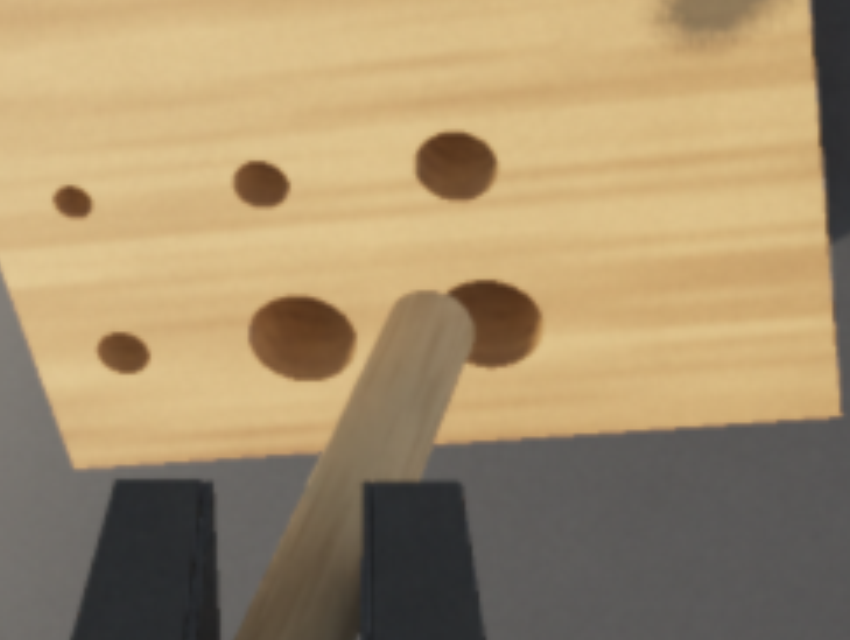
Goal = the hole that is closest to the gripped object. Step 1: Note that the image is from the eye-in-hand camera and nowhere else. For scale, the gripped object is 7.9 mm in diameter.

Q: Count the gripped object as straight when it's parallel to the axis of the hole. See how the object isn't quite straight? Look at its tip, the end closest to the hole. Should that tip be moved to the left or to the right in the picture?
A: Left
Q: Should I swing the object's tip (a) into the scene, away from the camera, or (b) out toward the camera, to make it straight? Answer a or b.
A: b
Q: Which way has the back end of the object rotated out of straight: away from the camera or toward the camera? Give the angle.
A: Toward the camera, 9°
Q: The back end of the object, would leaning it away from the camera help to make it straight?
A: Yes
